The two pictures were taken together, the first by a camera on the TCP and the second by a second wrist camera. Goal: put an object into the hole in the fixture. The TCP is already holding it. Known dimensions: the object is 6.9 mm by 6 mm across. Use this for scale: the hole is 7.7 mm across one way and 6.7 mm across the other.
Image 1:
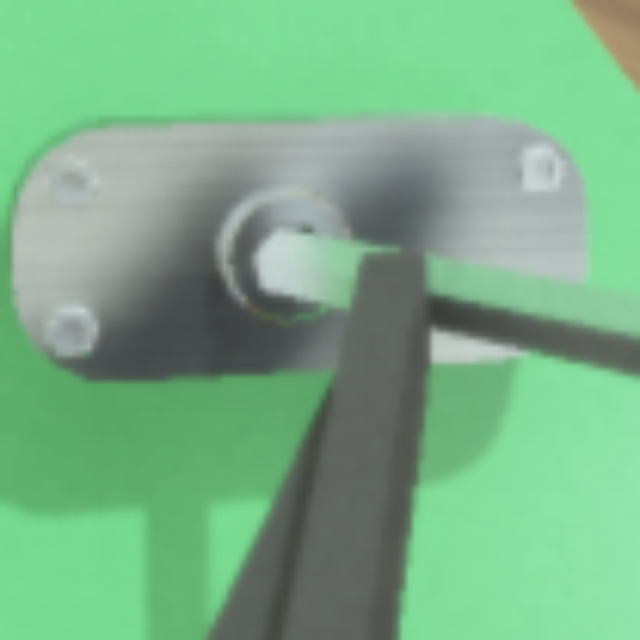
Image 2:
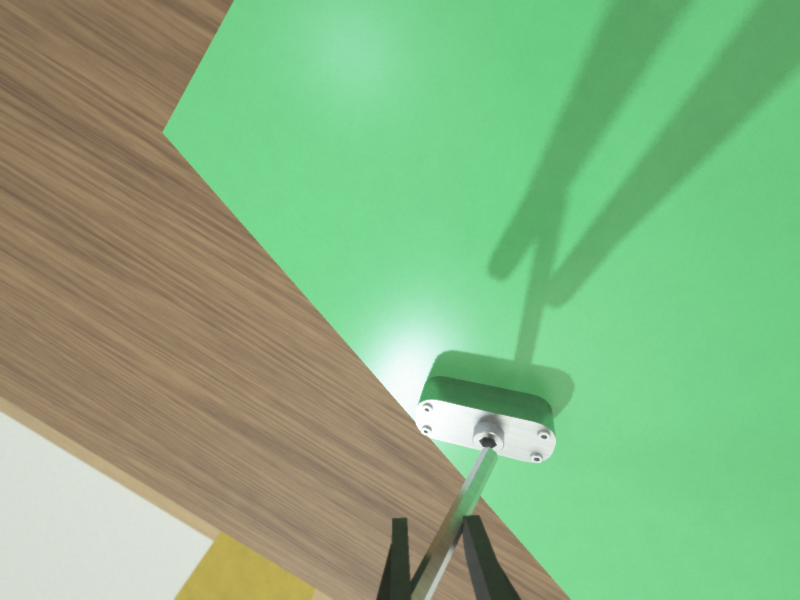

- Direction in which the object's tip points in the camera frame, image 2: [0.58, -0.41, 0.70]
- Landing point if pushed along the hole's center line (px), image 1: (276, 256)
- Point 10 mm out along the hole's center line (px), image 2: (486, 464)
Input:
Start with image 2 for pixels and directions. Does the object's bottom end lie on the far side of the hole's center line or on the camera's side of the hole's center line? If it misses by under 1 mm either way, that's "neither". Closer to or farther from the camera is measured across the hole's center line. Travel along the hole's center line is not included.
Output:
neither
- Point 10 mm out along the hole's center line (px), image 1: (307, 270)
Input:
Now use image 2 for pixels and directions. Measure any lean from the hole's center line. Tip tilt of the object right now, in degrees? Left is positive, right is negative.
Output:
-18.9°
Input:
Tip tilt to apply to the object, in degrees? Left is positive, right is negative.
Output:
+18.9°
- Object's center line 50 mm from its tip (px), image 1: (587, 325)
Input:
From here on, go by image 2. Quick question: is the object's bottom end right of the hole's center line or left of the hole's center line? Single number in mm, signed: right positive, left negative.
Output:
1.4
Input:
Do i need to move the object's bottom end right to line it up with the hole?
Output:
No
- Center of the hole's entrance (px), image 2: (487, 442)
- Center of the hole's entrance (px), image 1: (290, 257)
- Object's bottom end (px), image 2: (490, 452)
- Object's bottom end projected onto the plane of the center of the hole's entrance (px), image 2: (491, 444)
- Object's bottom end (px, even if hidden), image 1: (282, 261)
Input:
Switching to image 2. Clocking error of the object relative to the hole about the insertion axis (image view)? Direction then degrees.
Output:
CW 14.8 deg
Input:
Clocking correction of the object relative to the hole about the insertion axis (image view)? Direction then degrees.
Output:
CCW 14.8 deg
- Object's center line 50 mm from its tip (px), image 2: (426, 578)
